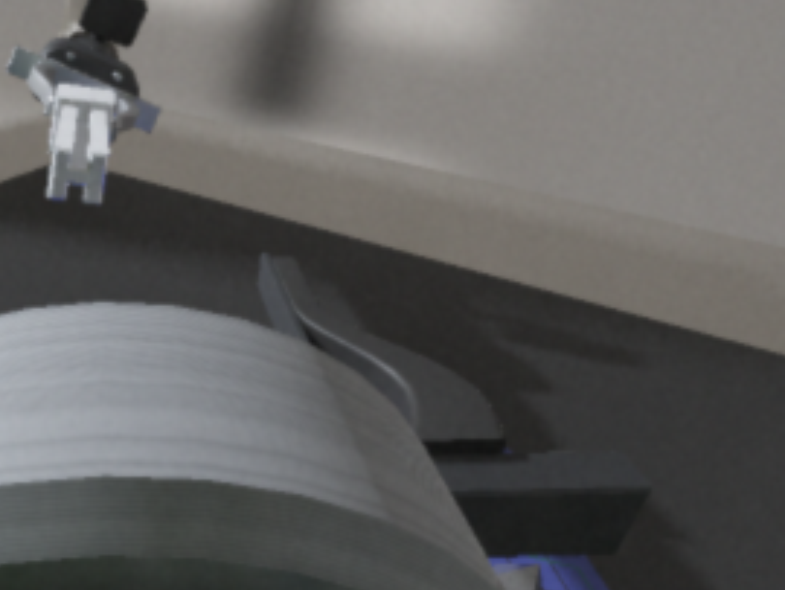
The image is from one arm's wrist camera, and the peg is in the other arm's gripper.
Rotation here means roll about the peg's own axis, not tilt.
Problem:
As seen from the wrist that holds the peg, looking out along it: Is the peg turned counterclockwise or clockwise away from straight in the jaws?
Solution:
clockwise
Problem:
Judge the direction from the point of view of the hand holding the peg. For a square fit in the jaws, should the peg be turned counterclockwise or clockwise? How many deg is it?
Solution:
counterclockwise, 15°
